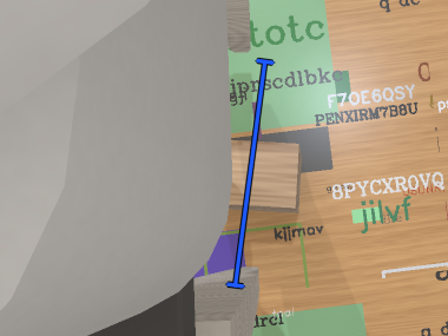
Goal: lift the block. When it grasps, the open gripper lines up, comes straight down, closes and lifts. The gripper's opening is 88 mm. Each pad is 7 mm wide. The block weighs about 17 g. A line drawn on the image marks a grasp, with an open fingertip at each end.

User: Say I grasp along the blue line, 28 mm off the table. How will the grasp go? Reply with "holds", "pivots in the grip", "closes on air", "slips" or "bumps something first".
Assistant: holds
